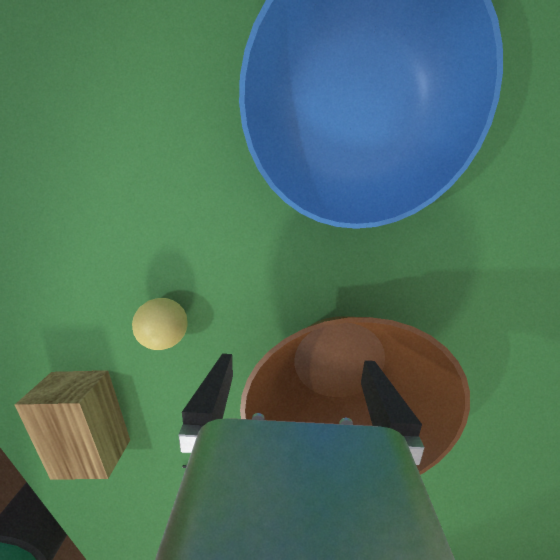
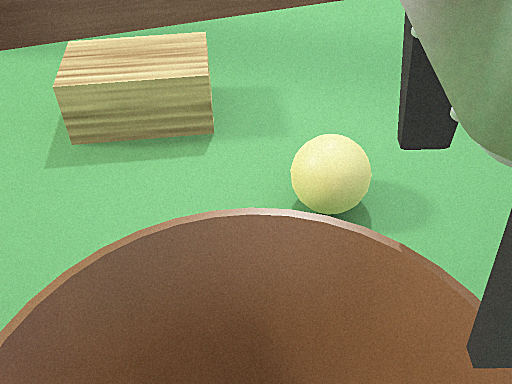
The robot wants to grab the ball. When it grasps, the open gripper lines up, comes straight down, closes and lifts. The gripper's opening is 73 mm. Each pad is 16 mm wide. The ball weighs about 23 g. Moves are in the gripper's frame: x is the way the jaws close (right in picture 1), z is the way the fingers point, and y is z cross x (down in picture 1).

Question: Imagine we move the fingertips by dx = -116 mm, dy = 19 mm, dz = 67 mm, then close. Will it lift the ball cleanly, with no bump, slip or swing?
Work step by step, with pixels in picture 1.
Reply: Open fingertips: (102, 324) and (193, 328)
Their height above the table: 26 mm
Way in: clear.
The fingers overlap it by 16 mm from their tips.
Width at the pads: 39 mm
Once gripped, the pads press on it about 10° from head-on.
Weight: about 23 g
Center of mass: (160, 323), 1 mm horizontally from the middle of where it's gripped
The pads can hold that.
Answer: Yes

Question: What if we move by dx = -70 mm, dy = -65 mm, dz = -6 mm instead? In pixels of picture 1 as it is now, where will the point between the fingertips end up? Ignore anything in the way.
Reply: (154, 255)

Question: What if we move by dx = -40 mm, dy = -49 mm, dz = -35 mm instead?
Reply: (205, 318)

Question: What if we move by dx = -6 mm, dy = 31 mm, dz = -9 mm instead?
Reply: (284, 422)

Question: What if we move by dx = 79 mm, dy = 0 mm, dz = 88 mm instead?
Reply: (391, 305)
